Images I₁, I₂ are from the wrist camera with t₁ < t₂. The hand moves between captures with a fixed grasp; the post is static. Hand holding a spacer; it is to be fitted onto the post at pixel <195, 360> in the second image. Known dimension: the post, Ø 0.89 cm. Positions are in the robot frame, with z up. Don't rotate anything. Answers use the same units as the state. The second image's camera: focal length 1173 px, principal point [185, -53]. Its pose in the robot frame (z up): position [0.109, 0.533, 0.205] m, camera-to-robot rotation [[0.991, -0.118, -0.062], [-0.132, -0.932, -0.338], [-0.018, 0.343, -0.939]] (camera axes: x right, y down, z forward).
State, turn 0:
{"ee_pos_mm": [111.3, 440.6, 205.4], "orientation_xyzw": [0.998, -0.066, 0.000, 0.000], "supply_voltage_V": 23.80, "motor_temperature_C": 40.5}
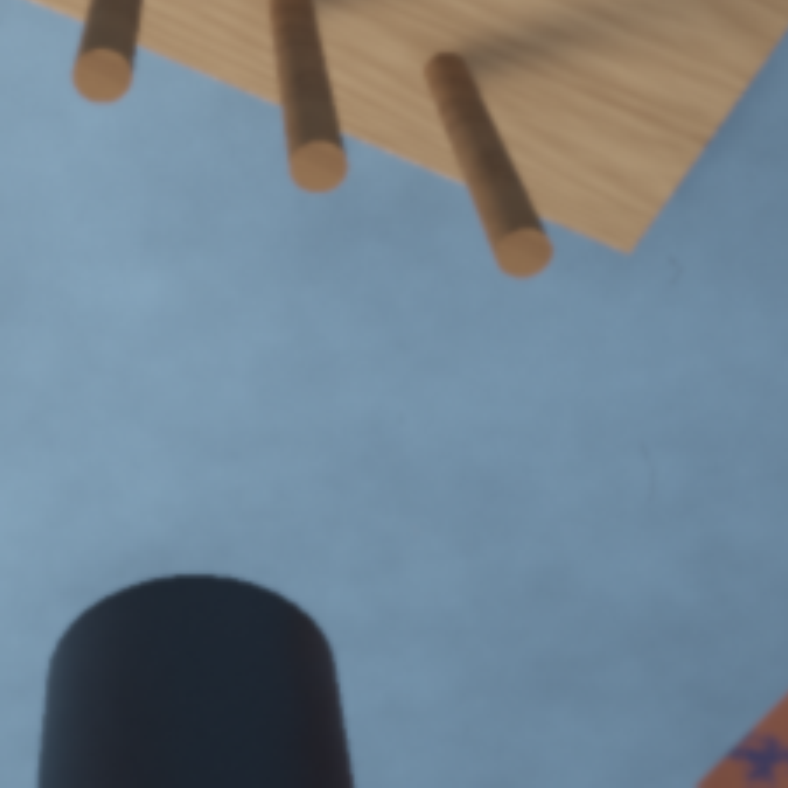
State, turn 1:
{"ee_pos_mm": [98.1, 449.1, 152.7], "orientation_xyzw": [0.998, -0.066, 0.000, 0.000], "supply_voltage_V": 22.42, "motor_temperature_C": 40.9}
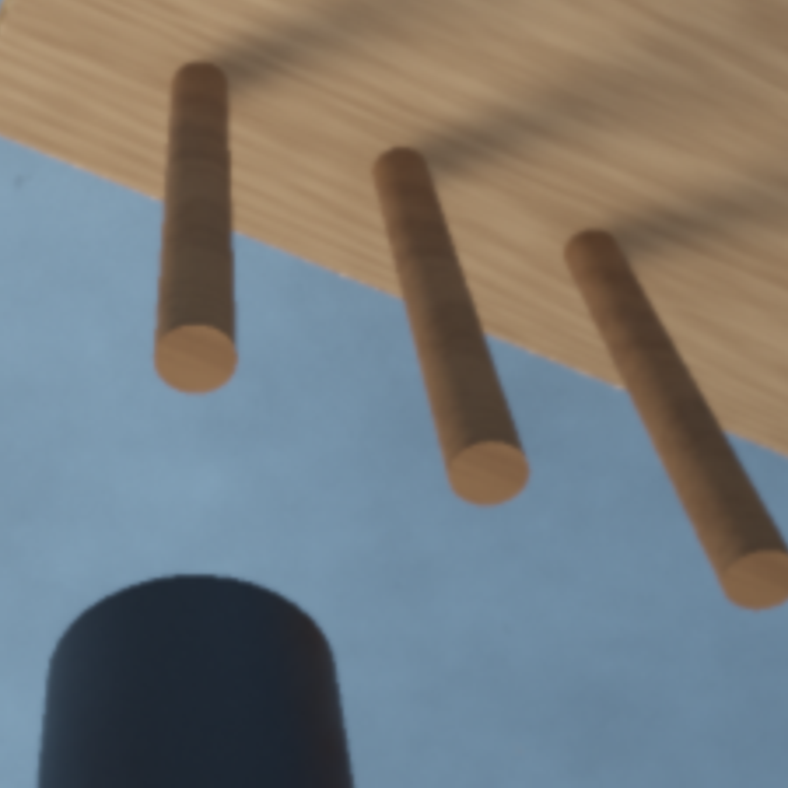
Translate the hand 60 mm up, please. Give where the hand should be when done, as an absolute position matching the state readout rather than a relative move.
[98.1, 449.1, 212.7]

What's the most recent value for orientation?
[0.998, -0.066, 0.000, 0.000]

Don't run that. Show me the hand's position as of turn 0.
[111.3, 440.6, 205.4]
